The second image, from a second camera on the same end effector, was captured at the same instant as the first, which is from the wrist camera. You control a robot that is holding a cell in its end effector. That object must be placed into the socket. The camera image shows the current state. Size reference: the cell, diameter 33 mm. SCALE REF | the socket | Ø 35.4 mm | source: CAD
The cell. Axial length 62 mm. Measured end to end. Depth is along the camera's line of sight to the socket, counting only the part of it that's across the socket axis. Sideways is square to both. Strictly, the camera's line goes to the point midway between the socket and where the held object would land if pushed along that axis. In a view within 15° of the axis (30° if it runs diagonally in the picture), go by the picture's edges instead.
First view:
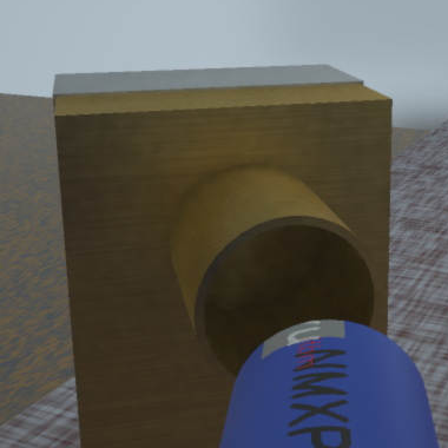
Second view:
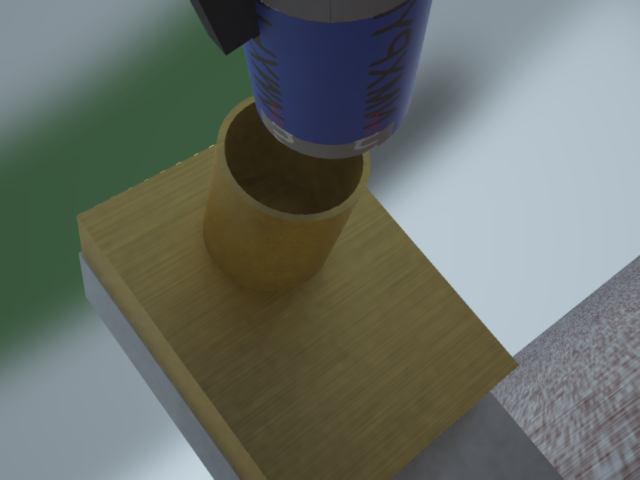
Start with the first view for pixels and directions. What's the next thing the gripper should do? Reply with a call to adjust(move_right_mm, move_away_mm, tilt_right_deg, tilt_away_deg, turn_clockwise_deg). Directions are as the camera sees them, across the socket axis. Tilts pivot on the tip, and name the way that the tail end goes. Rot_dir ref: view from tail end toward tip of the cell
adjust(3.4, -3.5, 14, 9, 0)
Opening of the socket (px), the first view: (291, 308)
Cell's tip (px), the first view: (329, 410)
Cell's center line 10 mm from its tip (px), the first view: (329, 443)
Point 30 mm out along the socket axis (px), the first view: (334, 379)
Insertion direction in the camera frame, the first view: [-0.28, -0.24, 0.93]
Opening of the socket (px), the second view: (295, 152)
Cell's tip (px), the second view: (332, 87)
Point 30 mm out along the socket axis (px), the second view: (322, 74)
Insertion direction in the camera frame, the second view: [-0.22, 0.45, 0.87]
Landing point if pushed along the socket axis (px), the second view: (302, 168)
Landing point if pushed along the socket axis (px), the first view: (284, 330)

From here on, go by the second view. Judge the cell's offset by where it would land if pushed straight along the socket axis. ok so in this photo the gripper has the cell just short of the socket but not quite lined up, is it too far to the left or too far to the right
too far to the right

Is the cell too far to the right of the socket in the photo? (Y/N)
Y
